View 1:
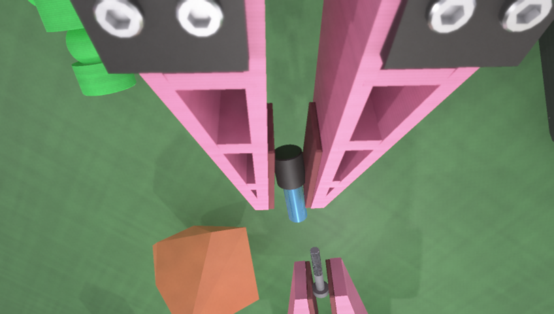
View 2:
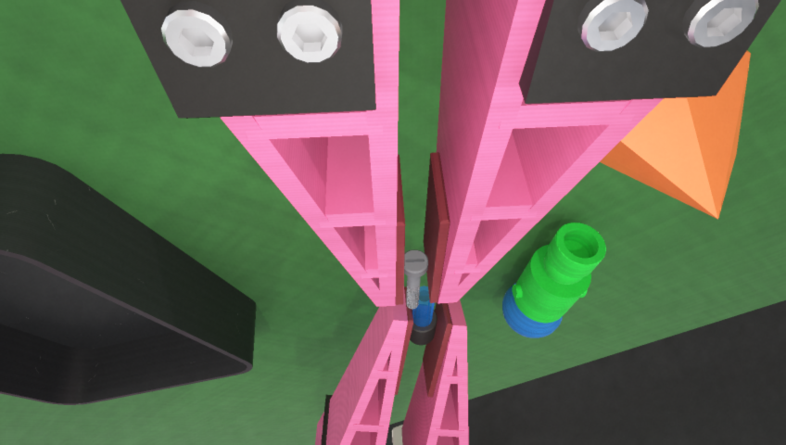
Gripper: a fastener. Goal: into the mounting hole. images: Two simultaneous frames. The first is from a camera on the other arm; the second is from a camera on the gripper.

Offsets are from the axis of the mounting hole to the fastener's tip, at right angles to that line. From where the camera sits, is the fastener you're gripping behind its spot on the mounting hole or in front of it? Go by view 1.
In front
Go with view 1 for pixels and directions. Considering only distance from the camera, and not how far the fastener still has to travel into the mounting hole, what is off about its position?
It is too close to the camera
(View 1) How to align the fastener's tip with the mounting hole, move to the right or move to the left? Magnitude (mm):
Left, 3.4 mm
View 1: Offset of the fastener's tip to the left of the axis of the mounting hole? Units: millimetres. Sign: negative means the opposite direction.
-3.4
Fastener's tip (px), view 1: (314, 250)
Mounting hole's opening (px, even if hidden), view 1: (298, 216)
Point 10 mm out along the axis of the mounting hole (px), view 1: (302, 238)
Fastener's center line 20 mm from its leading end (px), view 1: (321, 291)
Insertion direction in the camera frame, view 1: [-0.17, -0.85, -0.50]
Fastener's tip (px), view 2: (412, 303)
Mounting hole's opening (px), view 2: (424, 295)
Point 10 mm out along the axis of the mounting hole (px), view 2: (426, 277)
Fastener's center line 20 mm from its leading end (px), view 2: (414, 260)
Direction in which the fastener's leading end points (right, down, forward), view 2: [0.01, 0.58, 0.81]
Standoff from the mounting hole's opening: 9.0 mm
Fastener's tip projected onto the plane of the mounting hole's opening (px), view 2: (411, 319)
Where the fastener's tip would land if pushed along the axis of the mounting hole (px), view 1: (311, 228)
